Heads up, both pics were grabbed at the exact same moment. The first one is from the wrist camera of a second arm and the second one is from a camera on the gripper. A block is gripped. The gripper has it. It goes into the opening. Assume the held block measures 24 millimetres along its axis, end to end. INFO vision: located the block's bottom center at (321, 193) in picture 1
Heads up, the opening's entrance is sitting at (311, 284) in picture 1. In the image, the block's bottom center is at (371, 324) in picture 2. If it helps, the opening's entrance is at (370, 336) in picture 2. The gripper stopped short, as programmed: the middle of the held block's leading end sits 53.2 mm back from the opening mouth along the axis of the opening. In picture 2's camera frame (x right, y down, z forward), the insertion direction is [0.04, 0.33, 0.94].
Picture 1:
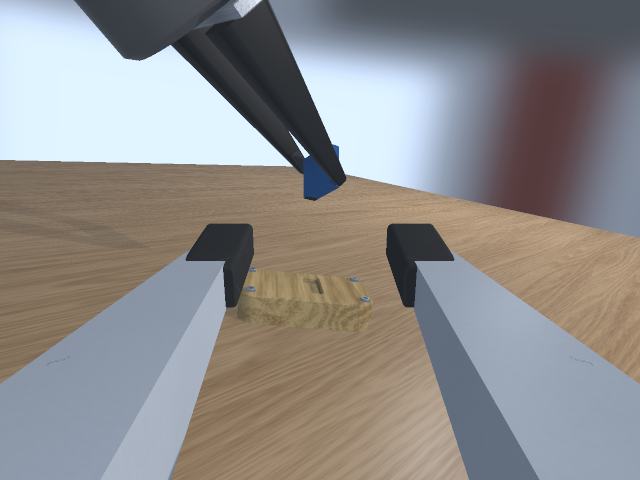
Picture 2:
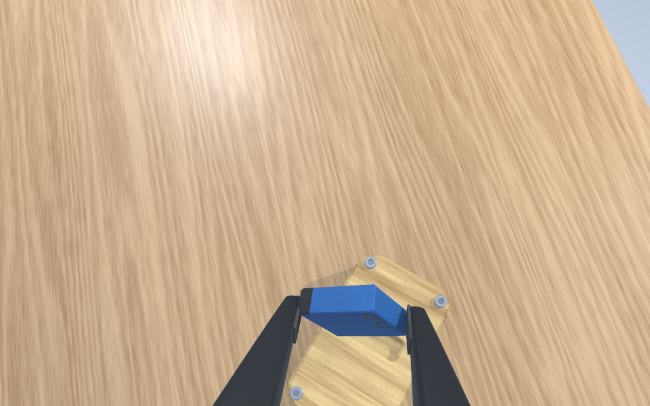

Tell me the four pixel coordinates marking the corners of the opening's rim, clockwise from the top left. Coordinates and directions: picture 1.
(302, 276), (317, 277), (322, 293), (305, 291)
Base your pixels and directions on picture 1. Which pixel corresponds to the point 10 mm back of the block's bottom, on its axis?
(320, 176)
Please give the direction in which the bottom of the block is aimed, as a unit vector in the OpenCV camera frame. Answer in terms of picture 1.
[0.01, 0.96, -0.27]
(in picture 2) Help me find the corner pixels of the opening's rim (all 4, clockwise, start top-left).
(348, 310), (403, 342), (393, 362), (337, 329)
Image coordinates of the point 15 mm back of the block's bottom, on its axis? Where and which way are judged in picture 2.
(349, 309)
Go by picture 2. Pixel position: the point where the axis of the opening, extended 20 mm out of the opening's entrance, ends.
(372, 331)
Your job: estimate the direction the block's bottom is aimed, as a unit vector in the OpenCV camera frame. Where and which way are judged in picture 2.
[0.50, 0.46, 0.73]
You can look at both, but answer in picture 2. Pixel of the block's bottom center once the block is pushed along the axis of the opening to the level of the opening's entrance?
(366, 338)
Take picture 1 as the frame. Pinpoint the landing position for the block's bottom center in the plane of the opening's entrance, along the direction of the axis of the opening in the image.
(308, 283)
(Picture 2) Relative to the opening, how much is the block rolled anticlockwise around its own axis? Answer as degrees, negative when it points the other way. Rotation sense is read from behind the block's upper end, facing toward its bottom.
+25
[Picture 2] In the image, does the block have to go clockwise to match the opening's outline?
Yes.
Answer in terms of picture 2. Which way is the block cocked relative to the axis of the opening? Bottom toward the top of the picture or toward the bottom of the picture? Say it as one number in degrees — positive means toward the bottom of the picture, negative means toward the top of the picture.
+11
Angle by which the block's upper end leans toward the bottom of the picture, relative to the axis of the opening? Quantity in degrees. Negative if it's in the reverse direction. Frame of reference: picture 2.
-11
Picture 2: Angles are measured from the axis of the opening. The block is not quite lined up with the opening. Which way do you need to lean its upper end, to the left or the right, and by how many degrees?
To the right, 28°
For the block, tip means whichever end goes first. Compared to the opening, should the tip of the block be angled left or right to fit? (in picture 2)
Left.
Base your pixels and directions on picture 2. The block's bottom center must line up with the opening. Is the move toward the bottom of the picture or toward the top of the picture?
Up
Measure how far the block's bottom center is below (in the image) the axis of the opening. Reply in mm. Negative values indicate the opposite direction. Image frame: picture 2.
+0.9
